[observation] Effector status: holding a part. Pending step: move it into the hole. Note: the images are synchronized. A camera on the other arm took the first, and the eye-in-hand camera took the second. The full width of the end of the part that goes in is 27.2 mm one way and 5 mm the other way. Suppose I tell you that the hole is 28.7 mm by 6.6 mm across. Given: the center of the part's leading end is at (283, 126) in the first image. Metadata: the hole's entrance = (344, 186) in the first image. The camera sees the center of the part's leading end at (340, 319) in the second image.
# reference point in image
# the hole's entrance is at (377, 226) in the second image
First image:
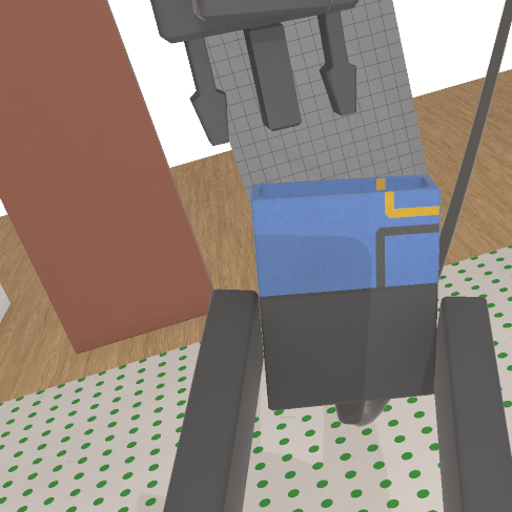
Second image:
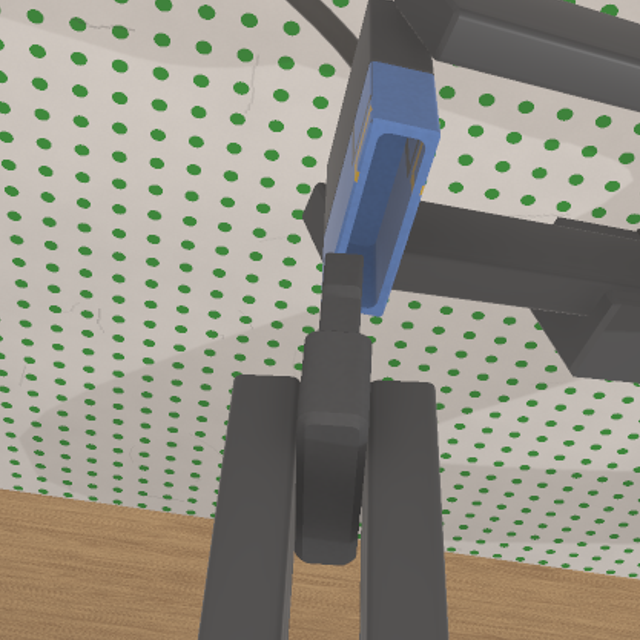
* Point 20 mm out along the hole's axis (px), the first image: (340, 64)
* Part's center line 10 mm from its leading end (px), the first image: (270, 64)
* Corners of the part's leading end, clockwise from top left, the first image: (208, 140), (347, 107), (357, 112), (212, 146)
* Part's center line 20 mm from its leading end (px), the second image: (333, 432)
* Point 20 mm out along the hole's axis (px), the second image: (379, 314)
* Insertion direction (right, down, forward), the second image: [0.01, -0.67, 0.74]
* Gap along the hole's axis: 10.0 mm
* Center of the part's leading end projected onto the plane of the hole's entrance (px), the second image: (341, 276)
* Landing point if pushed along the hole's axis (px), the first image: (286, 184)

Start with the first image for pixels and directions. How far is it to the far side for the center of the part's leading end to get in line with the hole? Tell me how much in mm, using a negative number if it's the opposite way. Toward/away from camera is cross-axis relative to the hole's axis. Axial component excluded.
-2.1

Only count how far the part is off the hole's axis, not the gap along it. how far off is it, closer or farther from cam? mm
farther, 2.1 mm

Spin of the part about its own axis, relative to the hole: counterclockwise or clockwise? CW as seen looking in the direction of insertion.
Counterclockwise

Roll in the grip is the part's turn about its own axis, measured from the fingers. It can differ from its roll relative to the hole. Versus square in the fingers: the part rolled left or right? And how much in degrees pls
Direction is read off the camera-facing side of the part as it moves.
0 degrees

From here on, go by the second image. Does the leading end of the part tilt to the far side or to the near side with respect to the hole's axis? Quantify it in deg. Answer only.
8 degrees to the near side

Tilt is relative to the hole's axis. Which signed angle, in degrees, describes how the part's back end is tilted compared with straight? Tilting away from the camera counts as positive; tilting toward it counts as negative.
+8°

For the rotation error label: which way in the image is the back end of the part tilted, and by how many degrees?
Left, 2°
